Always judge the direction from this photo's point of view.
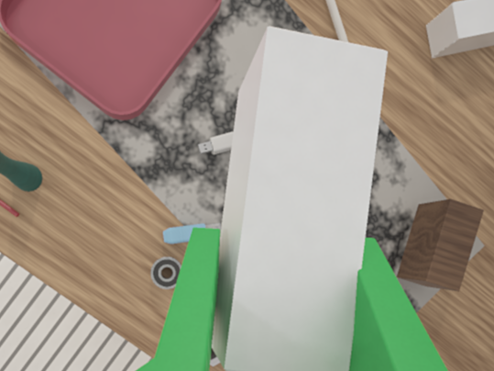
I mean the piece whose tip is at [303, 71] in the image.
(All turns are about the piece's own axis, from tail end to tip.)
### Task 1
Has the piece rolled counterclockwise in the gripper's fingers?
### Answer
no

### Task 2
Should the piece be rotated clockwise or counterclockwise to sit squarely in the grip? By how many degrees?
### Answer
counterclockwise, 11.0 degrees
